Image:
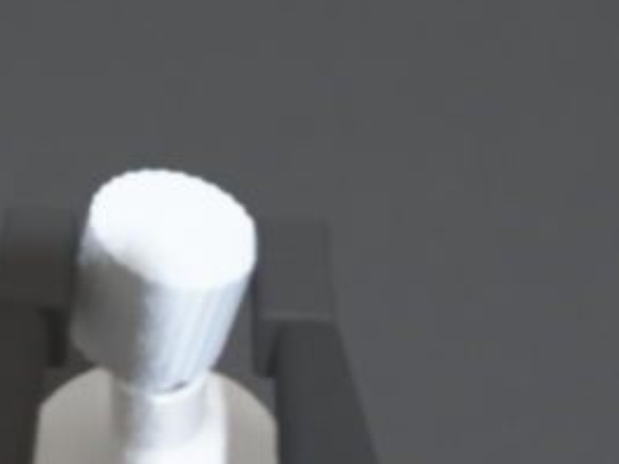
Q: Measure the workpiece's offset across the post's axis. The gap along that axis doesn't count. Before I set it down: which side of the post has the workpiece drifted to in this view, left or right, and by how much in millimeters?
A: Left, 2.0 millimeters
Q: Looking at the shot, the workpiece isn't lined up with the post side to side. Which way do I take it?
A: Right
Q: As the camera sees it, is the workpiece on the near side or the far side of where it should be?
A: the near side
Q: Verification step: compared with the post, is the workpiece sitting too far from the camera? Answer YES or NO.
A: NO
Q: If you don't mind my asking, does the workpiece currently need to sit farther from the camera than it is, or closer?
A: farther
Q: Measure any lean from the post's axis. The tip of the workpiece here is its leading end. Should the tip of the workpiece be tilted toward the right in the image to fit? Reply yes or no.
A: yes
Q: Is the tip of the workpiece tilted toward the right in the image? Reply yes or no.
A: no
